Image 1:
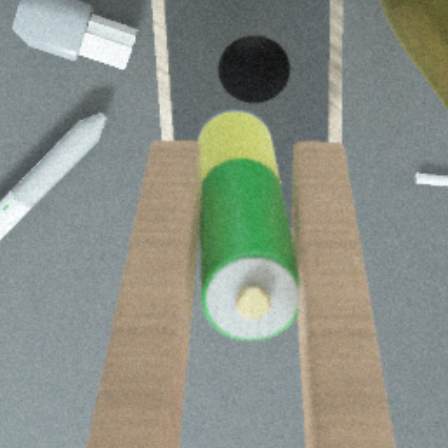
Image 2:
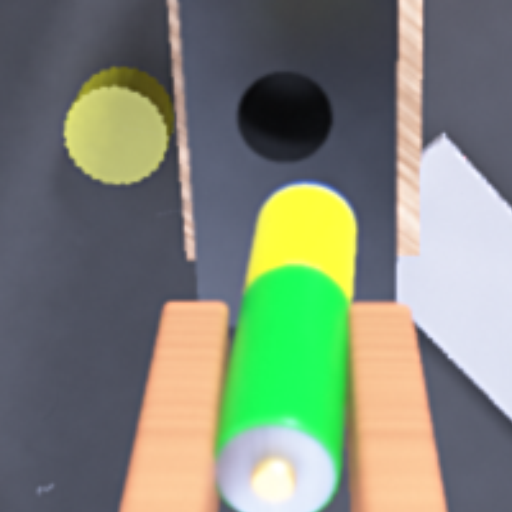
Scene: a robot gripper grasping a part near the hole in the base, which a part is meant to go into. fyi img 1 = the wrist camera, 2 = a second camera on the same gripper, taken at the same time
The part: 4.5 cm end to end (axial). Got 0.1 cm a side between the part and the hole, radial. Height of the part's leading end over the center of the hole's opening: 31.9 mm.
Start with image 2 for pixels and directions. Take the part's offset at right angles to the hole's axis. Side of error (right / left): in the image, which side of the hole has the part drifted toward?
Right
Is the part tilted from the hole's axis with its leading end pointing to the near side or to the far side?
Near side
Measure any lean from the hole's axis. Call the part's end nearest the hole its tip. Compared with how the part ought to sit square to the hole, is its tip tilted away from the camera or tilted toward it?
Toward it
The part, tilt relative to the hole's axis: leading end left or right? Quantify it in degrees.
Right, 3°
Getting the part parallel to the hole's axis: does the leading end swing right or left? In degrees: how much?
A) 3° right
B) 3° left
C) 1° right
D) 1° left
B
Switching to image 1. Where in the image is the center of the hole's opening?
(254, 69)
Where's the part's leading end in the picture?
(234, 142)
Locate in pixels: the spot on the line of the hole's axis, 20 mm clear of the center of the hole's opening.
(255, 116)
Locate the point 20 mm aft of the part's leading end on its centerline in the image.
(241, 201)
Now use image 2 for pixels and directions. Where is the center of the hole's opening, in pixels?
(284, 117)
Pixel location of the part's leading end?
(307, 224)
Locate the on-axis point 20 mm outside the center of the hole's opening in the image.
(280, 174)
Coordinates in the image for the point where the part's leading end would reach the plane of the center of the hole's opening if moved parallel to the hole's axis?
(309, 125)
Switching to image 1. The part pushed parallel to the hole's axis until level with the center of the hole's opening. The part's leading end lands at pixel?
(235, 64)
